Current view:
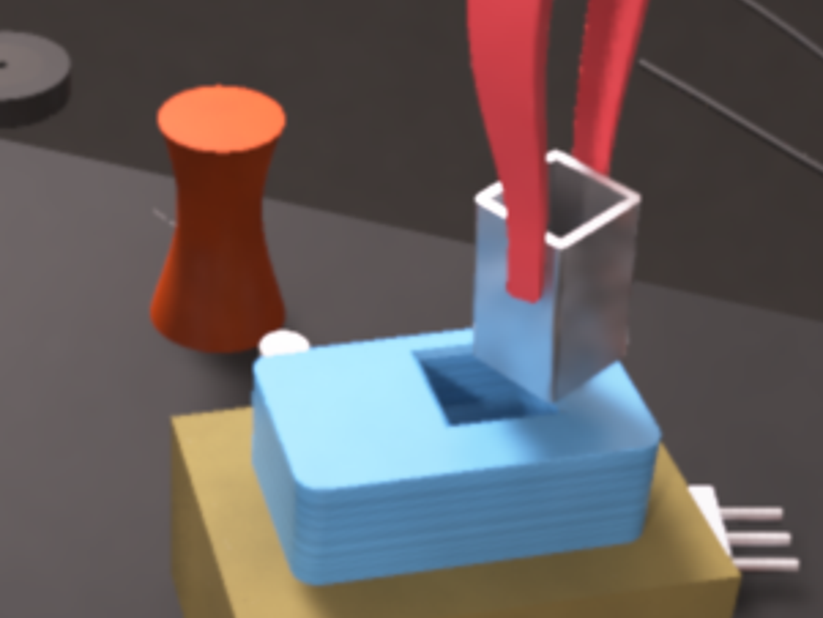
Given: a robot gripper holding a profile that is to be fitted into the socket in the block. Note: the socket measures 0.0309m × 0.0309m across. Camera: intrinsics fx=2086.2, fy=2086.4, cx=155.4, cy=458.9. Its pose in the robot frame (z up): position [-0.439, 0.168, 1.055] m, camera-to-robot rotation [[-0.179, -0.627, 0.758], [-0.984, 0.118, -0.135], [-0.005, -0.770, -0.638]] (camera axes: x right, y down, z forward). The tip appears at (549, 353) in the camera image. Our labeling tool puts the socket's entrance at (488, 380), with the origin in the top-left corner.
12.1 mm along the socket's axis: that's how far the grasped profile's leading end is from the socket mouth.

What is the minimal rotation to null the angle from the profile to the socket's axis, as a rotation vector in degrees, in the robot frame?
[5, 2, 0]
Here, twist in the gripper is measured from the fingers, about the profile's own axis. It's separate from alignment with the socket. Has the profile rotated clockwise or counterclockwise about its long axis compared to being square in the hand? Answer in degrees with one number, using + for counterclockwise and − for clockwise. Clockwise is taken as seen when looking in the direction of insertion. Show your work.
Across its tip, its midline runs from (508, 328) to (590, 379)
Square in the fingers, that would run from (498, 337) to (600, 370)
So it's rolled about 18° clockwise
So: -18
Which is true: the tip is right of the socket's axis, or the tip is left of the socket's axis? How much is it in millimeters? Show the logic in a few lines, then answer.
Tip at (549, 353), socket at (488, 380)
Gap along the axis ≈ 12.1 mm
Pushed straight in, it lands at (543, 388)
Its miss has a component of 55.8 px right
Scale that way ≈ 3.7 px/mm
Offset = 55.8 / 3.7 = 15.1 mm
So: 15.1 mm right
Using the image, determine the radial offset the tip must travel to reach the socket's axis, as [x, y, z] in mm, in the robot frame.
[6.3, 13.7, 0.0]
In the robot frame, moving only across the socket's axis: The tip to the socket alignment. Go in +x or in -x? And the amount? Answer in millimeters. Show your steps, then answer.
Move right ≈ -15.1 mm, along [-0.38, -0.92, 0.00]
Move away from the camera ≈ 0.6 mm, along [0.92, -0.38, 0.00]
x: -15.1 × -0.38 + 0.6 × 0.92 = 6.3 mm
So: 6.3 mm +x
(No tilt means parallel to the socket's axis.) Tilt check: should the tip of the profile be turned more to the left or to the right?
left
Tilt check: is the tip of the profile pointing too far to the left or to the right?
right
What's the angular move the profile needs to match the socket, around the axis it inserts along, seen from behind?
28 degrees clockwise
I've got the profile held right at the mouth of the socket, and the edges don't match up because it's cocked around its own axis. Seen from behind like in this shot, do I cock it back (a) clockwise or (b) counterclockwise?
a
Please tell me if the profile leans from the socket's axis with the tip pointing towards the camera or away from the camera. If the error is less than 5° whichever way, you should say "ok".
ok
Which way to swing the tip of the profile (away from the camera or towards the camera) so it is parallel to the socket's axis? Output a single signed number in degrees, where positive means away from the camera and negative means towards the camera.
-4
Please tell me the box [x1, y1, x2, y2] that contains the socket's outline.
[418, 341, 561, 422]
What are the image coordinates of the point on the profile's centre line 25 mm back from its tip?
(553, 280)
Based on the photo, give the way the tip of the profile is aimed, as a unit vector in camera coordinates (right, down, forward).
[0.08, 0.73, 0.68]
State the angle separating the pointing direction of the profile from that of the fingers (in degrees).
0
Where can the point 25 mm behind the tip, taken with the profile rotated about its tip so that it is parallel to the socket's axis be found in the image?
(560, 276)
